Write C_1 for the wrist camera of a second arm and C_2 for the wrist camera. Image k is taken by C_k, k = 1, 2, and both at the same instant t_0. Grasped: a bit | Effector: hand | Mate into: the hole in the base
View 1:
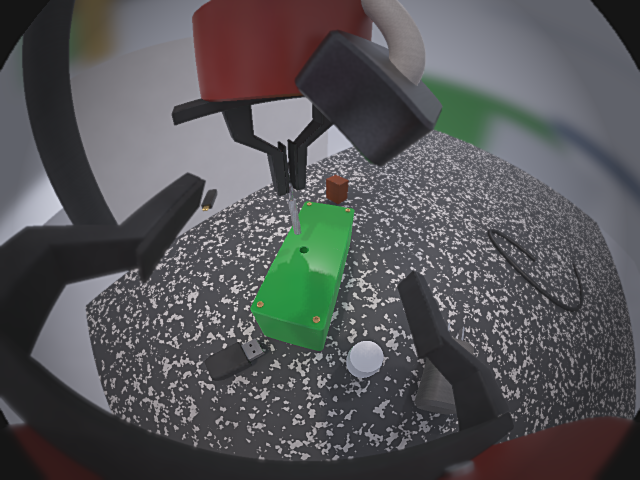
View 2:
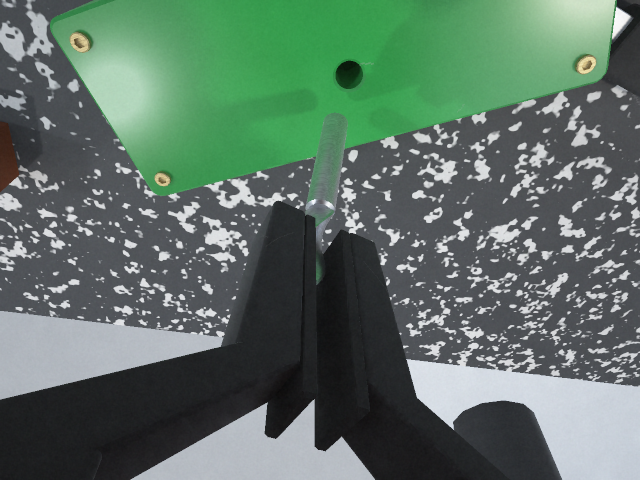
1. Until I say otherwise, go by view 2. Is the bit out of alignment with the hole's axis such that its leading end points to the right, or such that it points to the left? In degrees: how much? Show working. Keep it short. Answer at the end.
Leading end at (335,121)
20 mm back along its center line: (323,189)
If it were straight, that would be at (339,168)
The difference has a component of 18.9 px to the left
At about 5.61 px/mm, that's 18.9 / 5.61 = 3.4 mm
Its rear end leans asin(3.4 / 20) = 10° that way, so its leading end points to the right
So: 10 degrees right
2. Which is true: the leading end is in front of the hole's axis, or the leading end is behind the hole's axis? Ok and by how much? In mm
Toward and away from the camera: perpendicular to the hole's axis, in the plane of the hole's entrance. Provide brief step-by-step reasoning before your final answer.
View 2: leading end at (335,121), hole at (349,76)
View 1: leading end at (298,233), hole at (303,249)
Let g be the gap along the axis, d the offset away from view 2's camera, and s the offset to the right in view 2
s ≈ -4.0 mm
In view 2 it looks 8.3 mm out along the axis: 0.31 g + 0.95 d + 0.06 s = 8.3
In view 1 it looks 11.3 mm out along the axis: 0.68 g + 0.34 d - 0.65 s = 11.3
Solving: g = 9.9 mm, d = 5.8 mm
So: 5.8 mm behind
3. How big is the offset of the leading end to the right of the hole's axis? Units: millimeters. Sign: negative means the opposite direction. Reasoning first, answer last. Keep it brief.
Leading end at (335,121), hole at (349,76)
Gap along the axis ≈ 9.9 mm
Pushed straight in, it lands at (334,104)
Its miss has a component of 18.0 px to the left
Scale that way ≈ 4.47 px/mm
Offset = 18.0 / 4.47 = 4.0 mm
So: -4.0
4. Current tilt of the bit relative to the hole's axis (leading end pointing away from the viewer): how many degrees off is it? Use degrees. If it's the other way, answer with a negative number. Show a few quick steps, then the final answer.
Leading end at (335,121)
20 mm back along its center line: (323,189)
If it were straight, that would be at (339,168)
The difference has a component of 20.6 px away from the viewer
At about 4.89 px/mm, that's 20.6 / 4.89 = 4.2 mm
Its rear end leans asin(4.2 / 20) = 12° that way, so its leading end points toward the viewer
So: -12
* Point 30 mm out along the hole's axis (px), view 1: (301,215)
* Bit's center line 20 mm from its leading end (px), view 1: (292,206)
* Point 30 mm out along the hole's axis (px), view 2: (359,134)
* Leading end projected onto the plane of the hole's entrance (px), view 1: (299,243)
